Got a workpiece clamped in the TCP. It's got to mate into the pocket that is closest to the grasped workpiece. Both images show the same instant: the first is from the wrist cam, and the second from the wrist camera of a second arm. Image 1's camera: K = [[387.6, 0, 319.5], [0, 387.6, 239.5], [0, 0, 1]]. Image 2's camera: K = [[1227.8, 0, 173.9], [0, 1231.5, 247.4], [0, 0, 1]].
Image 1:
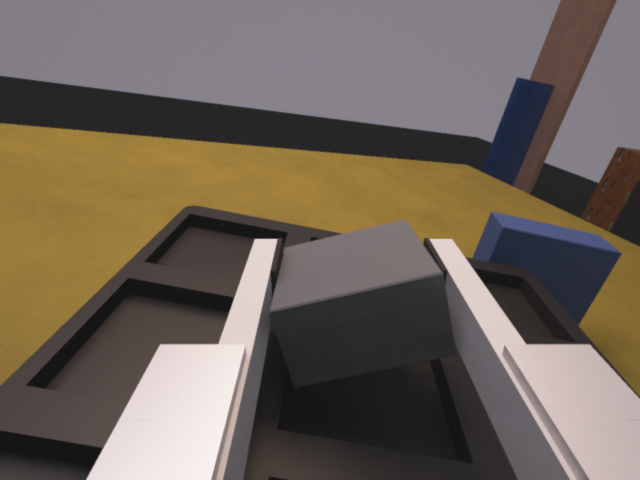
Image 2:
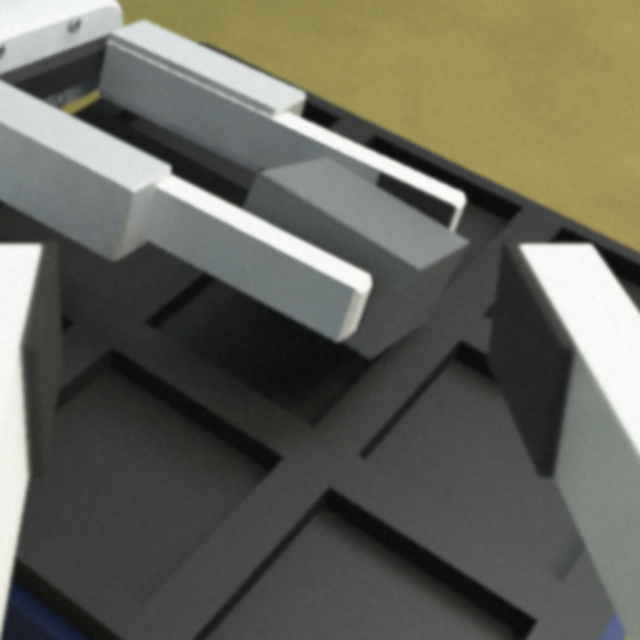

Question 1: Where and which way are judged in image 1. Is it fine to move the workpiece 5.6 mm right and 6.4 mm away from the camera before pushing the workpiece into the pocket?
No. That move goes the wrong way. Tilt the workpiece's upper end 25° right, pivoting on its bottom. Roll it 3° clockwise, as seen from its upper end. Move the workpiece 5.6 mm right and 6.4 mm towards the camera. Then guide it straight in.
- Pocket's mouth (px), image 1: [369, 372]
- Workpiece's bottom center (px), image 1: [365, 327]
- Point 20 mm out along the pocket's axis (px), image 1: [385, 323]
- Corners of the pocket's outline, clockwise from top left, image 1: [298, 309], [432, 334], [473, 463], [277, 429]
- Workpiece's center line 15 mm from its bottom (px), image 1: [355, 287]
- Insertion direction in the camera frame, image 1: [-0.18, 0.88, 0.43]
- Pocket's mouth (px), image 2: [283, 319]
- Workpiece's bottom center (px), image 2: [323, 293]
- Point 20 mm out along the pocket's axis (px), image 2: [295, 262]
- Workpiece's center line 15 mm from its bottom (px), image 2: [350, 243]
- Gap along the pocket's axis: 11.6 mm
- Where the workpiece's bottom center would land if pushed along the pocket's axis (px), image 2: [315, 326]
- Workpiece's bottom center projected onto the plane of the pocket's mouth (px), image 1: [357, 353]
